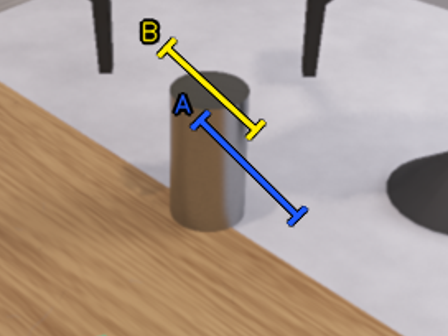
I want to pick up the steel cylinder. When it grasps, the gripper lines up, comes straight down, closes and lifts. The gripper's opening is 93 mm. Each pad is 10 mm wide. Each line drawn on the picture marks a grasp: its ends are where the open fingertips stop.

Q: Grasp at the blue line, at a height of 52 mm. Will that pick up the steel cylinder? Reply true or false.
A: false
